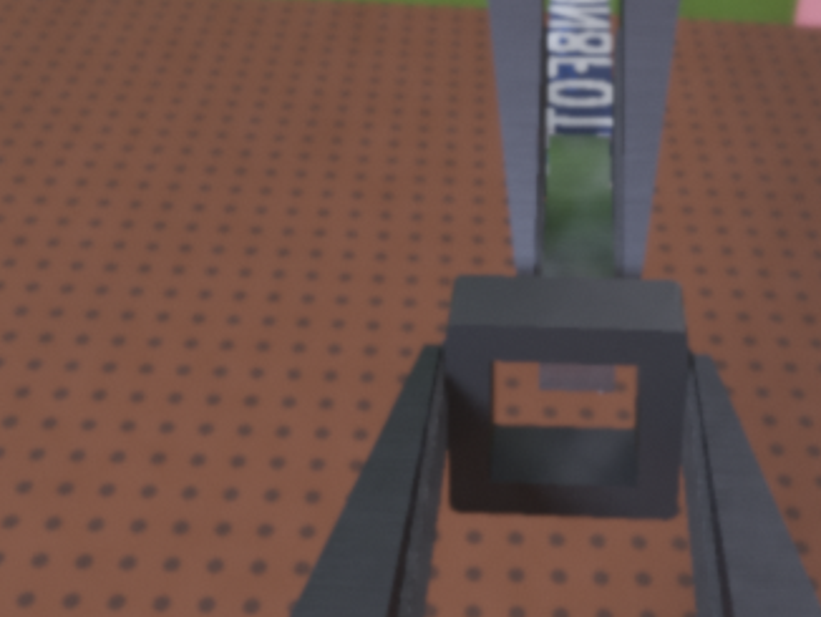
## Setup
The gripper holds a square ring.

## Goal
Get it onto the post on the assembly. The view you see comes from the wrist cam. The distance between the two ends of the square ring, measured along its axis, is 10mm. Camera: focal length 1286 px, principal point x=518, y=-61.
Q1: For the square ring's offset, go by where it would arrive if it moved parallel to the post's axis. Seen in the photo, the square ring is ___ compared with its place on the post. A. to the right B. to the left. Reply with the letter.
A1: B
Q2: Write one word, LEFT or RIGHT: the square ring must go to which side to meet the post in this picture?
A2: RIGHT
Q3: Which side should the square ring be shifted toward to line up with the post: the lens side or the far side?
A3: the lens side
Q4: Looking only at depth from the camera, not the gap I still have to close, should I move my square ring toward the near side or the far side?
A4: Toward the near side.
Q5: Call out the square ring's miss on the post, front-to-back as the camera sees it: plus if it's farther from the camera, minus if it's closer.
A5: +1.3 mm
